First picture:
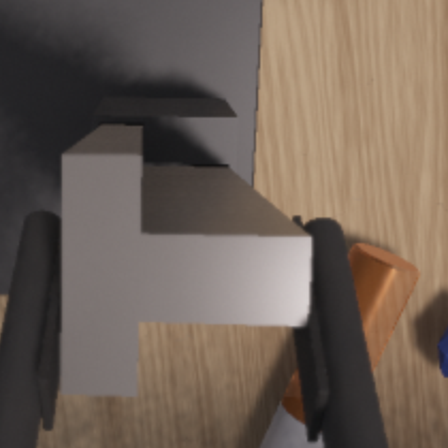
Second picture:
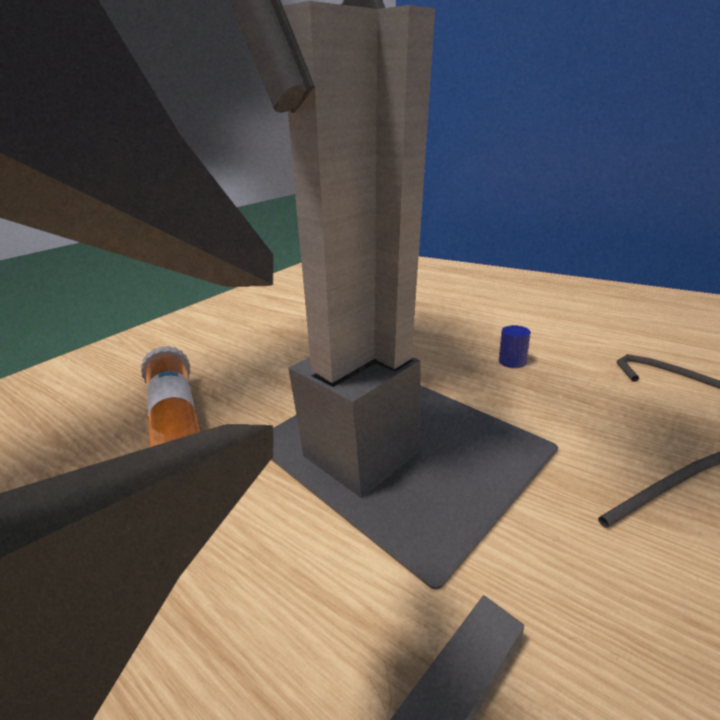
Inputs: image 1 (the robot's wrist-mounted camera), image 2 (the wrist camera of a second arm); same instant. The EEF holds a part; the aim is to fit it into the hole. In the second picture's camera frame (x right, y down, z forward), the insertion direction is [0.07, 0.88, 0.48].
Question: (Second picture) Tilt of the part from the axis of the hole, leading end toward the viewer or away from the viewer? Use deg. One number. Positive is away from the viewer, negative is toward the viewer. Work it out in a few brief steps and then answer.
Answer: If it were straight, the part would be seen about 61° from end-on
It's seen about 56° from end-on
Its rear end leans 61 - 56 = 5° toward the viewer, so its leading end points away from the viewer
Final answer: 5

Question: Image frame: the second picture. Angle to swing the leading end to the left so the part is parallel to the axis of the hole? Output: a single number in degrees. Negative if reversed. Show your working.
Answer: Leading end at (353, 358)
50 mm back along its center line: (350, 250)
If it were straight, that would be at (343, 248)
The difference has a component of 6.7 px to the right
At about 2.56 px/mm, that's 6.7 / 2.56 = 2.6 mm
Its rear end leans asin(2.6 / 50) = 3° that way, so its leading end points to the left
Final answer: -3

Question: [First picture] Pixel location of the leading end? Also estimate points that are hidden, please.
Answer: (164, 189)

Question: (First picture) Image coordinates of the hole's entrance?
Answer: (163, 187)

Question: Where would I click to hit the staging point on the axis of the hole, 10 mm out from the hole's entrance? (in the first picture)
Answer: (163, 195)

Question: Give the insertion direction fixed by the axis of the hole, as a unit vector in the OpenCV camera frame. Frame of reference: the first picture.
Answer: [0.08, -0.23, 0.97]

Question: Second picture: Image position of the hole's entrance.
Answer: (353, 363)

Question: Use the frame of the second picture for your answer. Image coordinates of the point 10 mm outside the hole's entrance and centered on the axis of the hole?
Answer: (352, 344)

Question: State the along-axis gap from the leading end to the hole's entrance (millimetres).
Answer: 3.1 mm

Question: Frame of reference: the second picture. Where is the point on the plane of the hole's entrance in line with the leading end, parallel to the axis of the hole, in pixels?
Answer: (353, 364)

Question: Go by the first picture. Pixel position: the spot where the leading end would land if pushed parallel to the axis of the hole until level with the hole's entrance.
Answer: (164, 187)
